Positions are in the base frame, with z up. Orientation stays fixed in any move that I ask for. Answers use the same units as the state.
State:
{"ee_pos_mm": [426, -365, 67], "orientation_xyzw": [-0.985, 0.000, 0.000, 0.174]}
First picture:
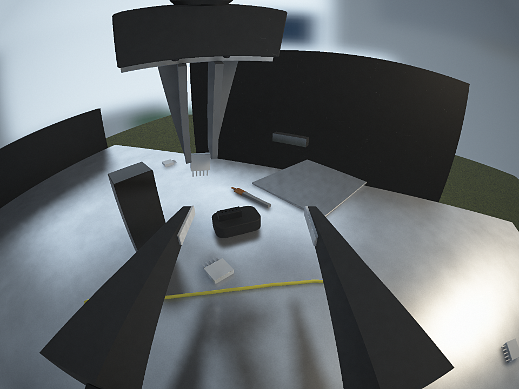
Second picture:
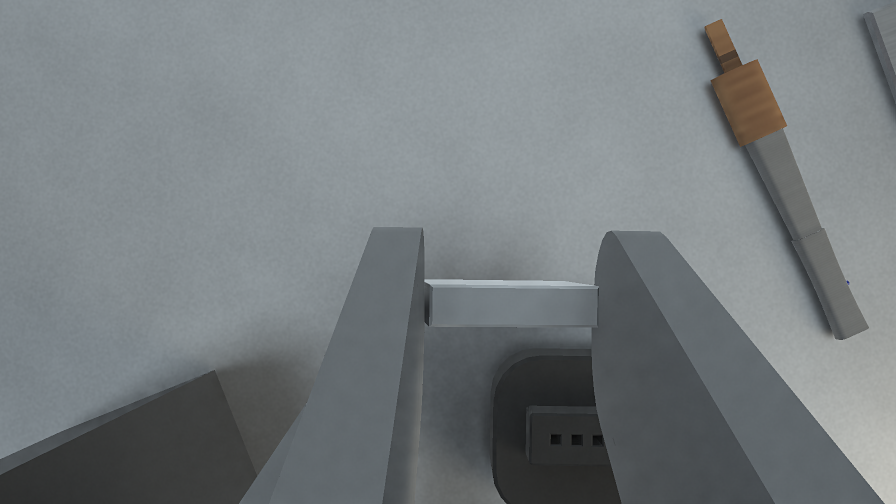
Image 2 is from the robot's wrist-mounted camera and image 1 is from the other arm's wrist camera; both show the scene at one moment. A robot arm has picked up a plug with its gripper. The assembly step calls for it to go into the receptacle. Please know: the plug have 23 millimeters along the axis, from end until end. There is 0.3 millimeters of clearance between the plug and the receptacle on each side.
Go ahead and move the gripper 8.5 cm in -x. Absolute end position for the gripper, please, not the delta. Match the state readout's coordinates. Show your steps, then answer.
Now at [426, -365, 67]
Move by [-85, 0, 0]
x: 426 - 85 = 341
y: -365 + 0 = -365
z: 67 + 0 = 67
Answer: [341, -365, 67]

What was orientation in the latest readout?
[-0.985, 0.000, 0.000, 0.174]
